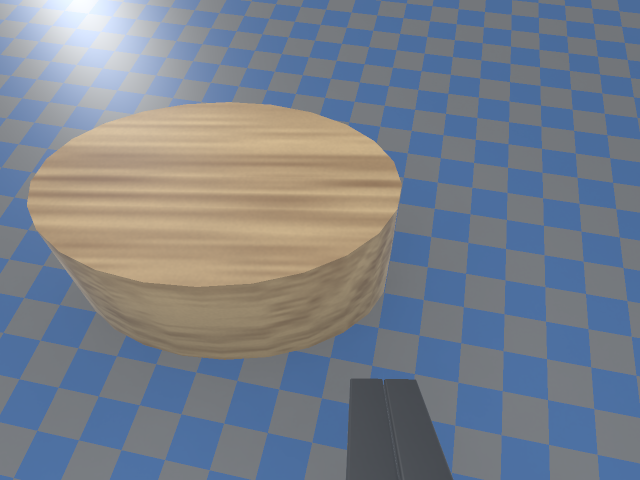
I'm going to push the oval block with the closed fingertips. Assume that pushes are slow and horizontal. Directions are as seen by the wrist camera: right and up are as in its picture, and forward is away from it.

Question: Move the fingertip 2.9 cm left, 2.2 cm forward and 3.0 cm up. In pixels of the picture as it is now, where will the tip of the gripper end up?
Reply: (248, 258)

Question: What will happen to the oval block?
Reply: It slides along with almost no turn.

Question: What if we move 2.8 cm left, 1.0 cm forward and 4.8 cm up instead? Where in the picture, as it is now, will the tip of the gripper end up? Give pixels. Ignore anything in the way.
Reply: (246, 174)
